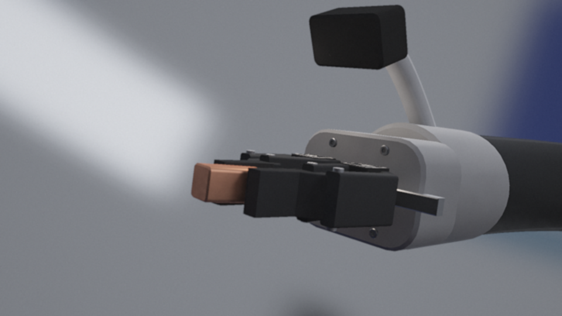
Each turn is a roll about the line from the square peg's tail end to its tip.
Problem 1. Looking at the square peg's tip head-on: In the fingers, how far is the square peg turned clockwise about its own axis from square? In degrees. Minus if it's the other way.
0

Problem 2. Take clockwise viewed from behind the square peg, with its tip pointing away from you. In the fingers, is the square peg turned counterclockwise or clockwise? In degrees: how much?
0°

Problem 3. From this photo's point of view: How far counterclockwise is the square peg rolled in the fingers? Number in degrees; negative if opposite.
0

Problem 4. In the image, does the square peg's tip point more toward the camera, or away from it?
toward
